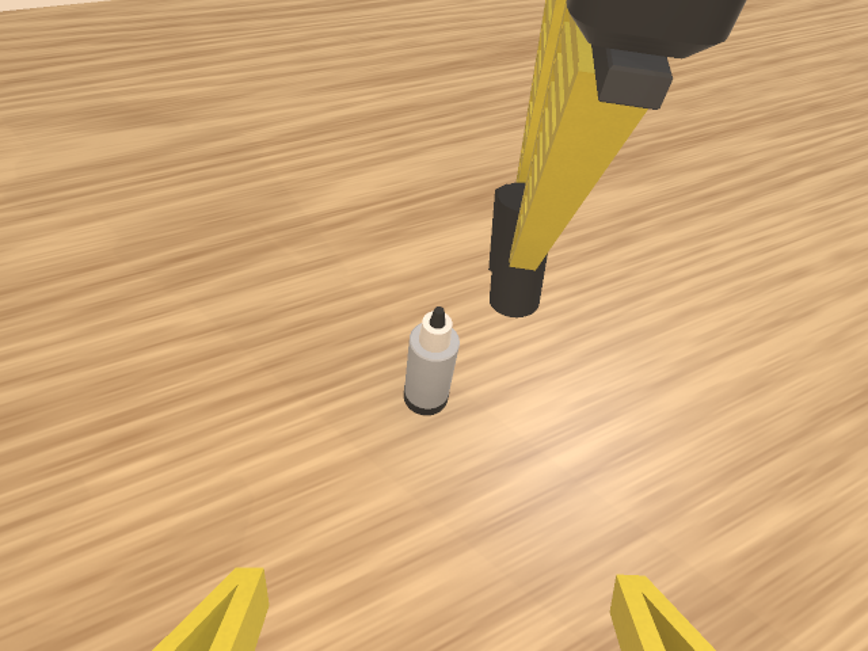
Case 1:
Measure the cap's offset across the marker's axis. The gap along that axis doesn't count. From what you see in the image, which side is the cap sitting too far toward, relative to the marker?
The right

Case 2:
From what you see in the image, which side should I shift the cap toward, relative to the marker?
The left

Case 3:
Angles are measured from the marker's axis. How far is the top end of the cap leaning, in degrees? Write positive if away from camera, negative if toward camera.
+7.3°

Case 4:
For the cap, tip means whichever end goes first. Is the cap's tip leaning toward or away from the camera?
It's leaning toward the camera.

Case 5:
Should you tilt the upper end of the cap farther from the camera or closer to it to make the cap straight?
closer

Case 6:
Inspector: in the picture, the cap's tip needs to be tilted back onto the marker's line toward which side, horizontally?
Left
